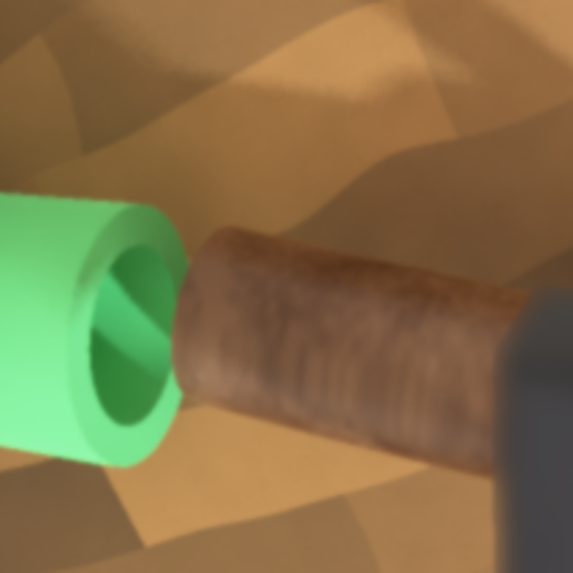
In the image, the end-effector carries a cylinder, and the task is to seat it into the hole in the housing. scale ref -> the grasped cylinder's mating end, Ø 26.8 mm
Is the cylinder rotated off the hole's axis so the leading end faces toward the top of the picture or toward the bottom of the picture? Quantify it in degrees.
Up, 7°
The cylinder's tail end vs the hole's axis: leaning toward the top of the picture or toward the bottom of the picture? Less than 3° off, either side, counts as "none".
Down
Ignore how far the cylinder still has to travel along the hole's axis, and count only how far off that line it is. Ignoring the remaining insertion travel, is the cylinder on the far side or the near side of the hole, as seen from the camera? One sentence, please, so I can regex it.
It is on the far side.
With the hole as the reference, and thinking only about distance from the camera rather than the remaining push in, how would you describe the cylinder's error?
Further from the camera than the target
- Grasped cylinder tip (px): (214, 314)
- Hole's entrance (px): (135, 335)
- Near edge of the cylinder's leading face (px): (175, 308)
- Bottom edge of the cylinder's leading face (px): (196, 401)
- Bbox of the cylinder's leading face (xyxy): [171, 226, 254, 401]
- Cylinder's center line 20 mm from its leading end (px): (335, 344)
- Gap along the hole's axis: 10.7 mm
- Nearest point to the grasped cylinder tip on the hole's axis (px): (198, 343)
